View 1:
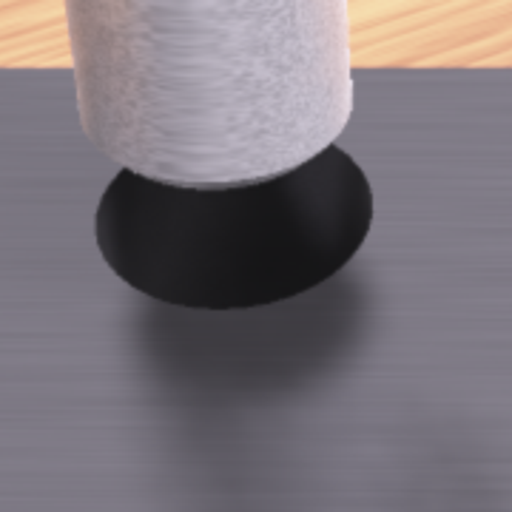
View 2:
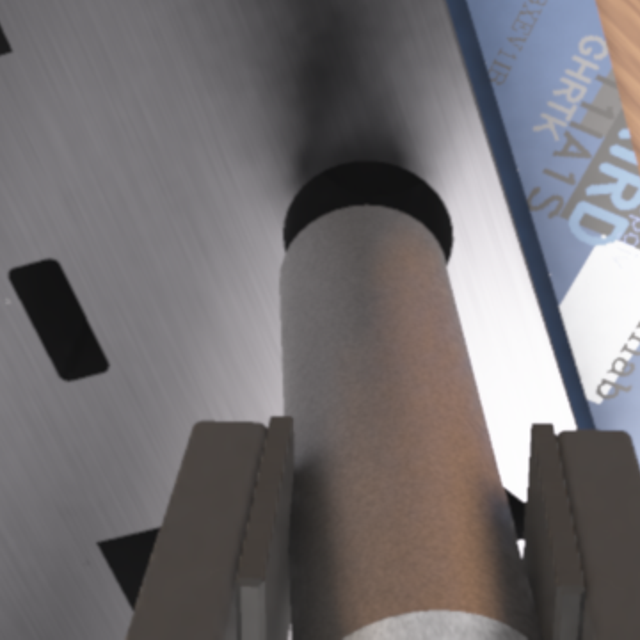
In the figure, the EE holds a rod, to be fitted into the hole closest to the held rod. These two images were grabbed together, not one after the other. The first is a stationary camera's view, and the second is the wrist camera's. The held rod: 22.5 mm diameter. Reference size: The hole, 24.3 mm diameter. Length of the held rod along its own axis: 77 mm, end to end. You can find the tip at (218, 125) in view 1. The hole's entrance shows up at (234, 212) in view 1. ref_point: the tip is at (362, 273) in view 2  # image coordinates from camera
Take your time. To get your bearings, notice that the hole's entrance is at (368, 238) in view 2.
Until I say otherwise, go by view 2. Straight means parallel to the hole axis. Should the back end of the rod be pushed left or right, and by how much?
Left, 6°
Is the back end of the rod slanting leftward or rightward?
It slants rightward.
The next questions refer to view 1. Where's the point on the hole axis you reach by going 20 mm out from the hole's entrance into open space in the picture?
(204, 22)
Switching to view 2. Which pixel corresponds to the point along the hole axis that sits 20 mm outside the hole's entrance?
(362, 312)
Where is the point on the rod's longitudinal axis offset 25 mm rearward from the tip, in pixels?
(377, 378)
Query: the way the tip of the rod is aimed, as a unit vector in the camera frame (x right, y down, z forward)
[-0.10, -0.46, 0.88]
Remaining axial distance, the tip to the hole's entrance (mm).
9.9 mm
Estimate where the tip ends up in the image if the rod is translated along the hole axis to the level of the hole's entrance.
(365, 238)
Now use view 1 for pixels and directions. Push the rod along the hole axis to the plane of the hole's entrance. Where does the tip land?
(232, 215)
